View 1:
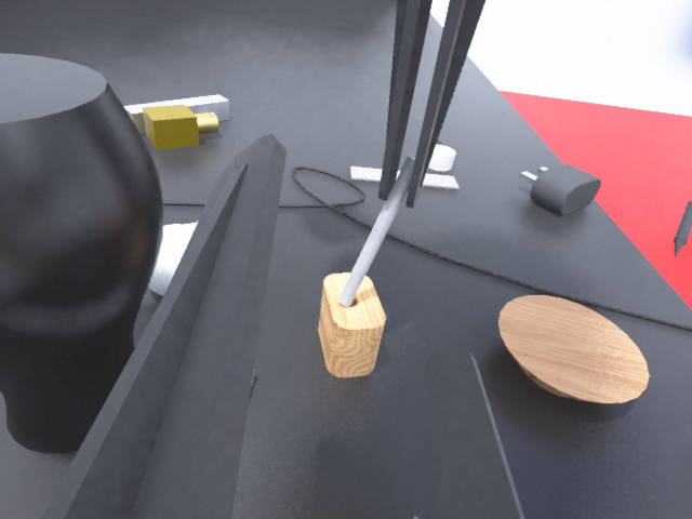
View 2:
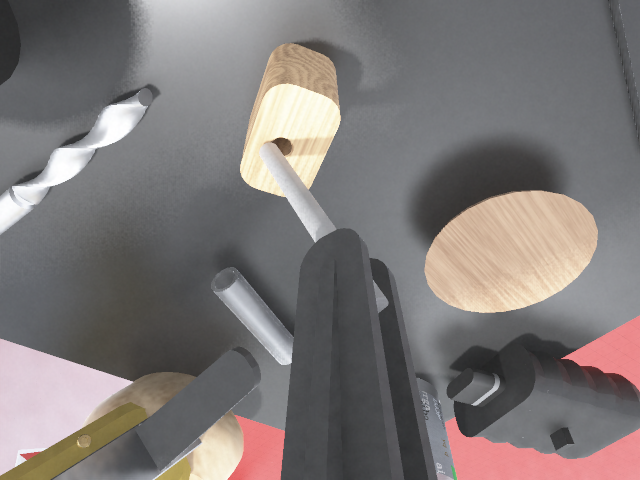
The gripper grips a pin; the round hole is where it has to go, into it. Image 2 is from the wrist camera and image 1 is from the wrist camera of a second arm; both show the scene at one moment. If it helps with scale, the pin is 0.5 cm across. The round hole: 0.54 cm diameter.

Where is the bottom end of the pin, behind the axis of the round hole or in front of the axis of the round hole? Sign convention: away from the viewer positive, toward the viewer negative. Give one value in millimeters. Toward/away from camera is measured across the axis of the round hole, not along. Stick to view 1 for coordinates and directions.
-2.4
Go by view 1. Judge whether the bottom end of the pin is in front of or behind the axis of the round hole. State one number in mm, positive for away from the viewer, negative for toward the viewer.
-2.4
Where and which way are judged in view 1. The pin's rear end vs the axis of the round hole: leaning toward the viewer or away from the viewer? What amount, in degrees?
Away, 16°
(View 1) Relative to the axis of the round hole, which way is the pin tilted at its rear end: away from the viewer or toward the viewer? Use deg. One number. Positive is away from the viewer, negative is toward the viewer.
16
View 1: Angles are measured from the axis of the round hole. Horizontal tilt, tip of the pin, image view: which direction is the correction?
Right
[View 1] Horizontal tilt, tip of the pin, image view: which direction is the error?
Left
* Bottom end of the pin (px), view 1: (344, 302)
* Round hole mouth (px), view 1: (350, 301)
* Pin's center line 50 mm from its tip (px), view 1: (405, 177)
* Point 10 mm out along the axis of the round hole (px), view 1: (353, 280)
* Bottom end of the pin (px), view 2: (268, 151)
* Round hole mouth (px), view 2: (281, 147)
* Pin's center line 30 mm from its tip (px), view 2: (314, 218)
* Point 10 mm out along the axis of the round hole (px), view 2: (279, 169)
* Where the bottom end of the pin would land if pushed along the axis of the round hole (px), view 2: (268, 149)
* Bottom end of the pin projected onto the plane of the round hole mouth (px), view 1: (344, 304)
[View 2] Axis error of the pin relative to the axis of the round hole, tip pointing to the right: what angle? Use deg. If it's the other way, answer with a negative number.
-22
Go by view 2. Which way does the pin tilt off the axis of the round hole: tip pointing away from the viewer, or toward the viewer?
Away
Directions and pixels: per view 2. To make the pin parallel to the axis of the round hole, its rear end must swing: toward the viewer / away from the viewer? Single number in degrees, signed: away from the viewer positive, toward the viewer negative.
5
